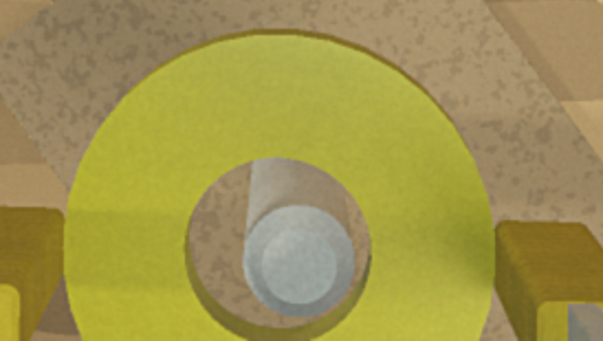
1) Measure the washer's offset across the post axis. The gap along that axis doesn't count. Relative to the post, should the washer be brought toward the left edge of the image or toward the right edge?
It should be brought toward the right edge.

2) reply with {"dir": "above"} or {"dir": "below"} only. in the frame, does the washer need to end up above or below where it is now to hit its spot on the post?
{"dir": "below"}

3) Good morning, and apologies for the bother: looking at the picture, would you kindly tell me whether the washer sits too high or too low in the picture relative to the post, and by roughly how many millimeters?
Too high, by 5.7 mm

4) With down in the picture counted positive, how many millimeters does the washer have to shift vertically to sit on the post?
5.7 mm
